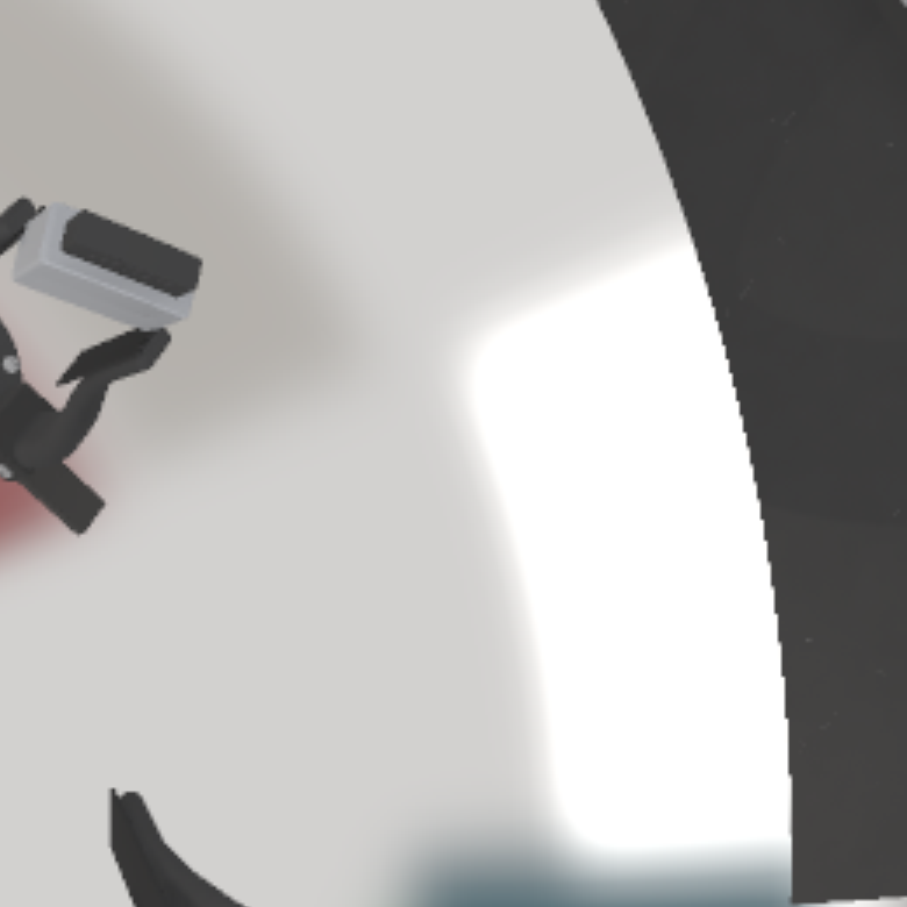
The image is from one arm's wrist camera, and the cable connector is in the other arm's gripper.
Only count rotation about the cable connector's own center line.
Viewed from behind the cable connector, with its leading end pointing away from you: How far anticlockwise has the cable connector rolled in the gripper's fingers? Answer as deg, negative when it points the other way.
-24.5
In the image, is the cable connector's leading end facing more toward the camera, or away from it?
Toward
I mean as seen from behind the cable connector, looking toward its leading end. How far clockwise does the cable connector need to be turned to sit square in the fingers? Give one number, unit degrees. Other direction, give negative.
-24.5
